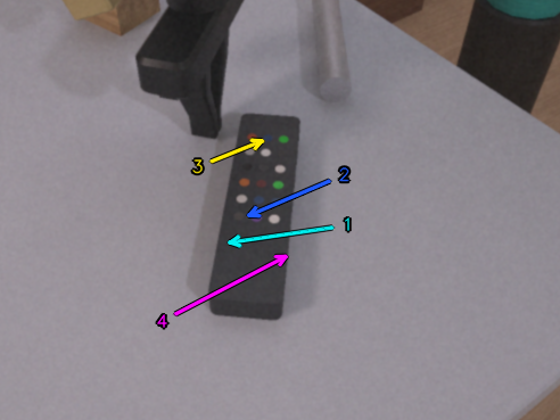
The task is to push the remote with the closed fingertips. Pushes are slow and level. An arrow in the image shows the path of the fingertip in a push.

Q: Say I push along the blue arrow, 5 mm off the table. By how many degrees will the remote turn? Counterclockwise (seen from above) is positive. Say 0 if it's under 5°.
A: 0
